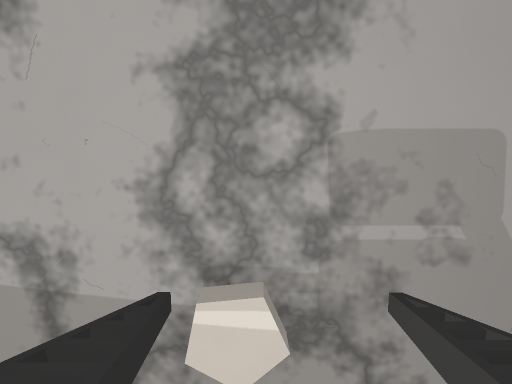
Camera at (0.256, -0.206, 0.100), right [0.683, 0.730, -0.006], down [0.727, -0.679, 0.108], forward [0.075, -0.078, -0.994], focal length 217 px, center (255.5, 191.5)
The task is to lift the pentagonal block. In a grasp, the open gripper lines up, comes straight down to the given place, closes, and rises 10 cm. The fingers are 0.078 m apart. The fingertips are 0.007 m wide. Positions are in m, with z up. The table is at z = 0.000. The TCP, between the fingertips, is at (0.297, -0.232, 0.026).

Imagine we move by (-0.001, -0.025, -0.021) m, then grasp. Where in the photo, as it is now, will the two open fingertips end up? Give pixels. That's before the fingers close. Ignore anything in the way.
(150, 306) and (317, 307)

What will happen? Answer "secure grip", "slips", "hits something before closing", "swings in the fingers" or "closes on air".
secure grip
